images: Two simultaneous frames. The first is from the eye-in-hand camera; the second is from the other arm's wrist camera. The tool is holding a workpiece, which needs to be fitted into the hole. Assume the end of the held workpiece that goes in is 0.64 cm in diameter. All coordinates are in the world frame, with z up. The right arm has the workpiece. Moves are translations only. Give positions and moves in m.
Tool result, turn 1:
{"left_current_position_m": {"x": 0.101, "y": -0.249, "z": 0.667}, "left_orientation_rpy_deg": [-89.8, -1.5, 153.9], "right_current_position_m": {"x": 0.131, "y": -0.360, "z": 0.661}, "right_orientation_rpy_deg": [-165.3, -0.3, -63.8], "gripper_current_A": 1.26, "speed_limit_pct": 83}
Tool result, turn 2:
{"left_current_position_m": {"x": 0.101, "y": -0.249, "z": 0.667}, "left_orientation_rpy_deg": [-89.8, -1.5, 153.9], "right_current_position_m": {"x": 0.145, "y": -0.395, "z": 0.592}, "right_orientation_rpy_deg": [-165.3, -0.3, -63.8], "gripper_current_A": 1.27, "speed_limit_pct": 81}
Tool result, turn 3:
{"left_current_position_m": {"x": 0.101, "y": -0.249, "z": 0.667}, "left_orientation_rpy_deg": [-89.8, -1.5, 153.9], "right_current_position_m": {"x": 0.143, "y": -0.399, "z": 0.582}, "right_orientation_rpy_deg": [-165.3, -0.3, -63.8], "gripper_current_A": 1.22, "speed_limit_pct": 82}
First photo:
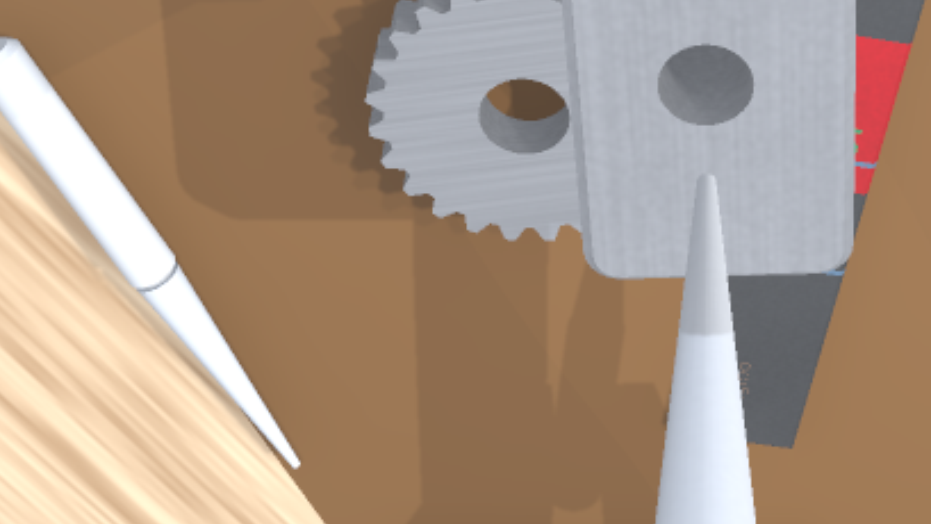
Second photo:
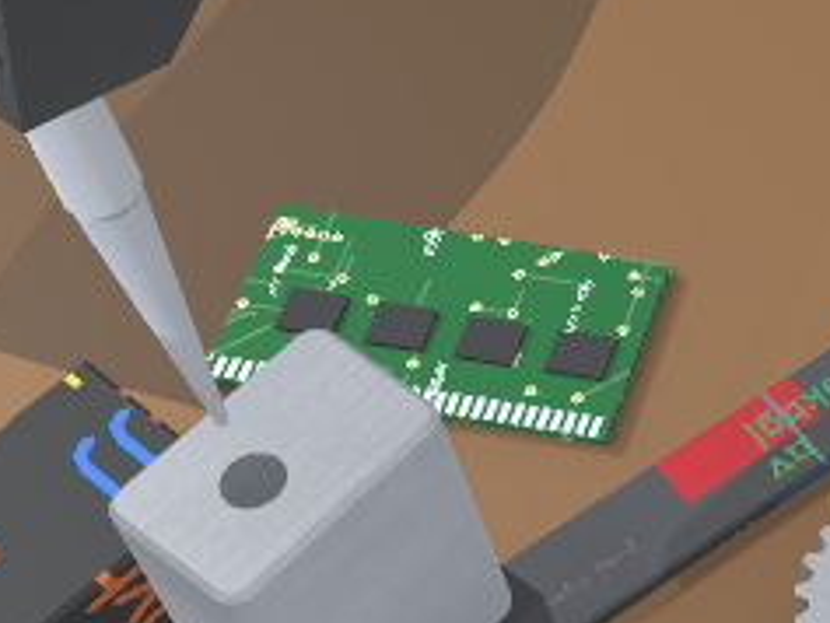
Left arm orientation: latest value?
[-89.8, -1.5, 153.9]
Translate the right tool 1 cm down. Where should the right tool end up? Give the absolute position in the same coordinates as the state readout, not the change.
{"x": 0.143, "y": -0.399, "z": 0.572}
